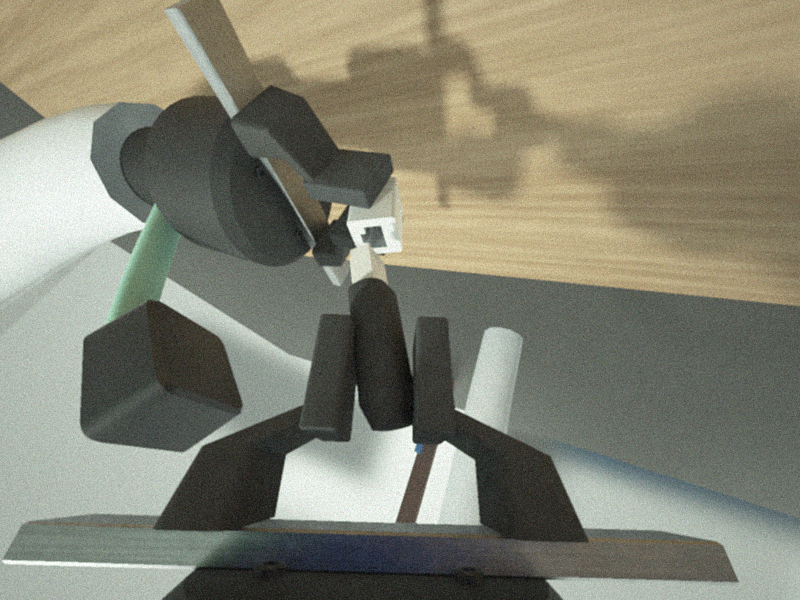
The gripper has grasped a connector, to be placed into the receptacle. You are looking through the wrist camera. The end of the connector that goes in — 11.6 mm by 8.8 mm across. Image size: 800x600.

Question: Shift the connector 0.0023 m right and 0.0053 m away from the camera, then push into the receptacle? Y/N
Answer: No. Swing the connector's back end 11° left, pivoting on its tip. Twist it 14° clockwise, as seen from its back end. Then make that move, and push it straight in.
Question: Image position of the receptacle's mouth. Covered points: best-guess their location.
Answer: (375, 237)
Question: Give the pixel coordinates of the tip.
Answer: (367, 255)
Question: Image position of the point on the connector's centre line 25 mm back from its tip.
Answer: (377, 320)
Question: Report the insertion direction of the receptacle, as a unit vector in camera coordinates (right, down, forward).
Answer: [0.02, -0.85, 0.52]
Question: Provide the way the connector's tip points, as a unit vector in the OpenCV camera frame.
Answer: [-0.17, -0.85, 0.50]
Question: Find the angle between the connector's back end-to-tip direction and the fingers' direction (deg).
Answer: 11
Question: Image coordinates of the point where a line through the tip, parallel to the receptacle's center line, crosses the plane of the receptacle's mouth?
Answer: (370, 226)
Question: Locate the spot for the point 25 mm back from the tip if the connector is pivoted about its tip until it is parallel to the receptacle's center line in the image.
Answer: (360, 321)
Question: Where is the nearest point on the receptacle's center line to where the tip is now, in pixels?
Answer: (373, 266)
